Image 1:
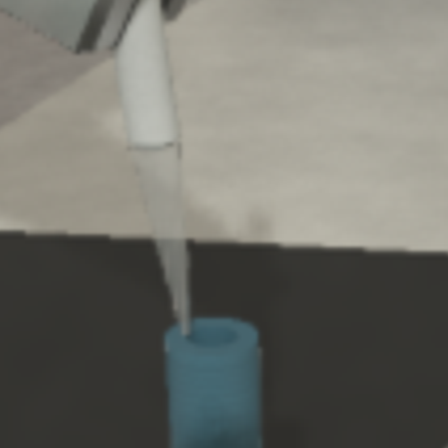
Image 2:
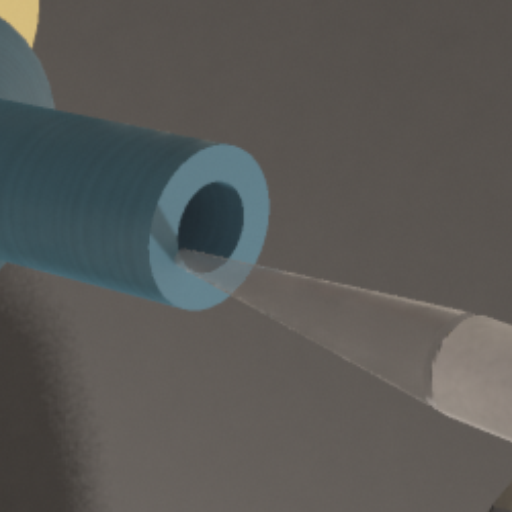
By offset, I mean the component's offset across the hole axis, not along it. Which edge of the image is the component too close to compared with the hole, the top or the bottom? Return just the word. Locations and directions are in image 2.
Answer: bottom
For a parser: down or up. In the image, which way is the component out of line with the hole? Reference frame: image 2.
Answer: down
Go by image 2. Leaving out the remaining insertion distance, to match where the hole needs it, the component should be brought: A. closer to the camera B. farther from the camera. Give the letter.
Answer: B
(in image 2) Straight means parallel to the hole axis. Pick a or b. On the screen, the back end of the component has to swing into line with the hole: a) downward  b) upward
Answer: b
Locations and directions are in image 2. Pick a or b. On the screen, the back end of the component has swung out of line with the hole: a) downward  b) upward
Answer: a
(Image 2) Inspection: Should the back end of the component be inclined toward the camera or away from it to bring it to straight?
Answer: The back end should be inclined 3.2° away from the camera.
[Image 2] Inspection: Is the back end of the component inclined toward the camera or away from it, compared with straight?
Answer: The back end is inclined 3.2° toward the camera.
